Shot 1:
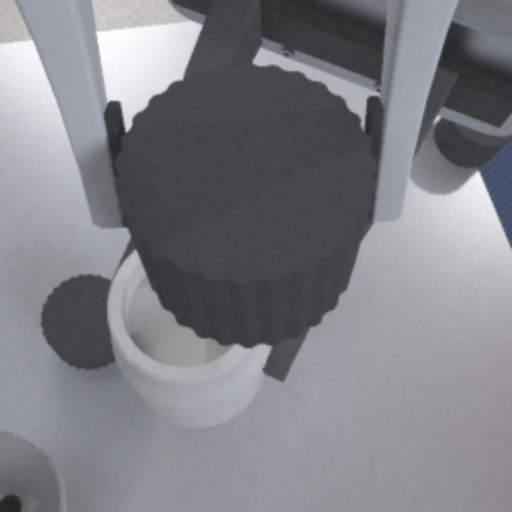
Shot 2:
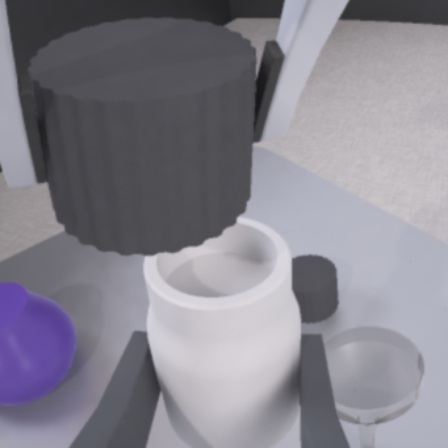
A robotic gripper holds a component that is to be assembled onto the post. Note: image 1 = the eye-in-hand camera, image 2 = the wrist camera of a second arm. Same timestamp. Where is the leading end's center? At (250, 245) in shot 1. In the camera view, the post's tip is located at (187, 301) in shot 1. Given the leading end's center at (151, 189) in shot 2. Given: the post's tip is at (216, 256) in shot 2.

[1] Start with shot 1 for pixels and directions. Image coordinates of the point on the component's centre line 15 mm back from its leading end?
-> (248, 205)
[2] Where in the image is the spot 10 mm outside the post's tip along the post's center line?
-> (184, 286)
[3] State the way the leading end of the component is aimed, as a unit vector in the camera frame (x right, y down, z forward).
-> [-0.02, 0.52, 0.85]
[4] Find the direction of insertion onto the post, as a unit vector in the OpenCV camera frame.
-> [-0.06, 0.46, 0.89]
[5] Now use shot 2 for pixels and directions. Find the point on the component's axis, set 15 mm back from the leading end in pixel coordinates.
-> (146, 121)
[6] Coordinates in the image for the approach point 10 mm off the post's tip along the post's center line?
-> (213, 220)
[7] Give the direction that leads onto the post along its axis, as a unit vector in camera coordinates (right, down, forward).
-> [0.00, 0.83, 0.56]
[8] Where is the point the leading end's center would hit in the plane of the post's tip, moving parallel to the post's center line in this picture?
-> (165, 280)
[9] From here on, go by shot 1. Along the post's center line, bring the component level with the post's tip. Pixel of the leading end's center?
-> (248, 284)
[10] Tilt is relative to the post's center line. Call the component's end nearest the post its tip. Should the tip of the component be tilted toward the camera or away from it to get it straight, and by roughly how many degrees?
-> Away from the camera, 5°
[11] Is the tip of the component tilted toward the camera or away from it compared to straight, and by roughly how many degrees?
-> Toward the camera, 5°
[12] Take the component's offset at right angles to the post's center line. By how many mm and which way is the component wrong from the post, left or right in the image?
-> 13 mm right
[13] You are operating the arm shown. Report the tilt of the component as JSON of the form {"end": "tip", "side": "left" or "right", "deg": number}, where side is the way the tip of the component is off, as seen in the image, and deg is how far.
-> {"end": "tip", "side": "right", "deg": 2}
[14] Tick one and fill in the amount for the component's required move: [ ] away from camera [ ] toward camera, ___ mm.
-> Toward camera, 2 mm
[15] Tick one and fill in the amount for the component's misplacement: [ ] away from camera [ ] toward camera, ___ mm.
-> Away from camera, 2 mm
